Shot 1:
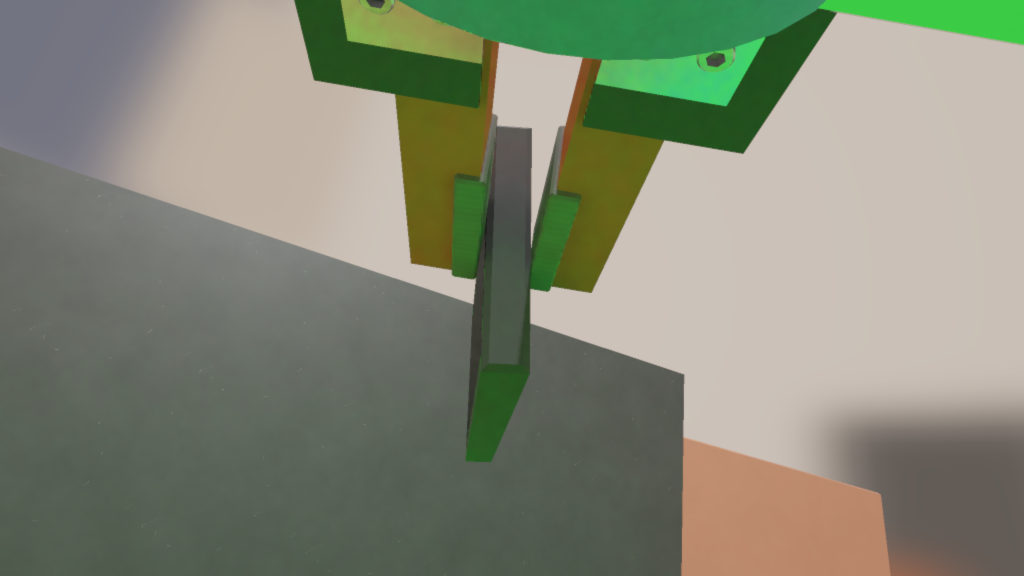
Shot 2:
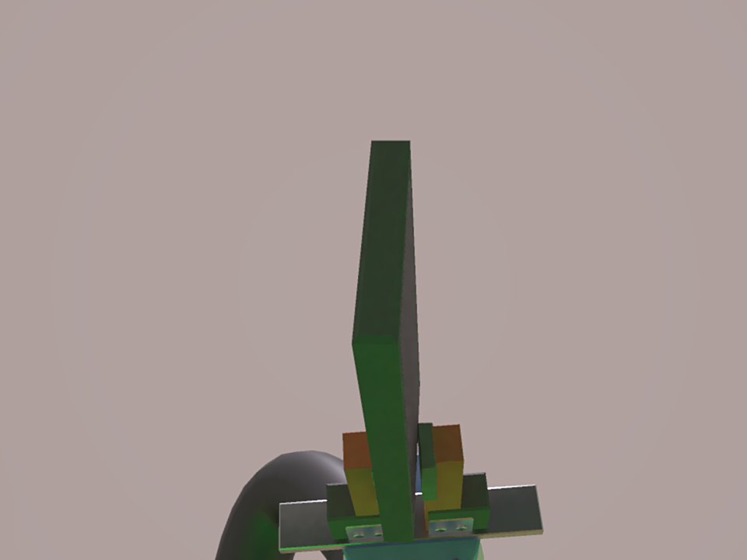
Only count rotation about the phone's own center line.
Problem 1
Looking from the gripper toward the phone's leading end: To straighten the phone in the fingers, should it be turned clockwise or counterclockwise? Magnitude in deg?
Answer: 7 degrees clockwise
